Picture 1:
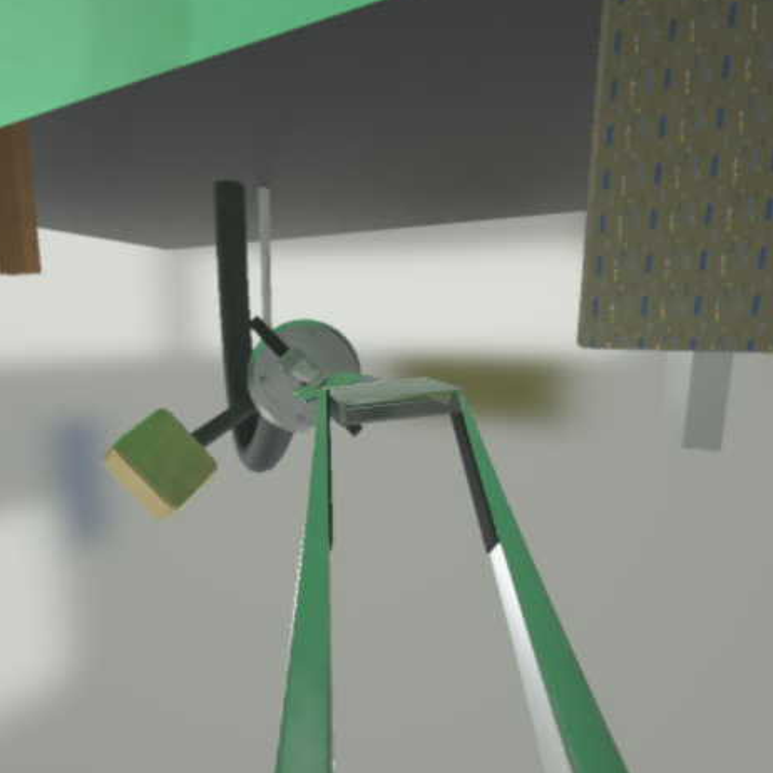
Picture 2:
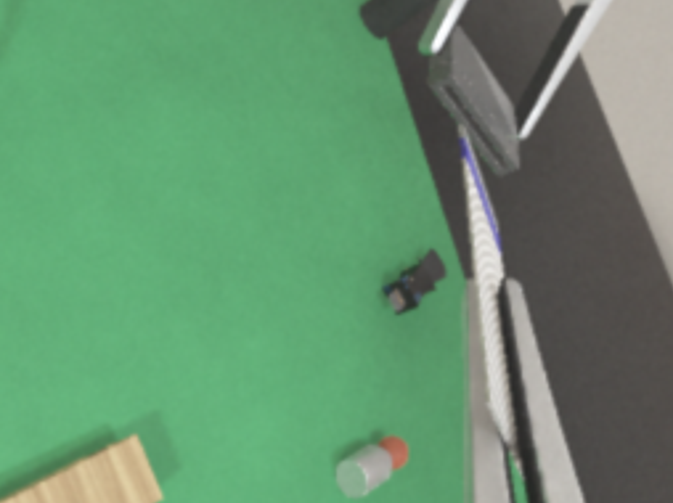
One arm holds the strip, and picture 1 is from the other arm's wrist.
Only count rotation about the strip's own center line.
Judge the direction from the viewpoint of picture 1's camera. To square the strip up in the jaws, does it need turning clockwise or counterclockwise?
counterclockwise
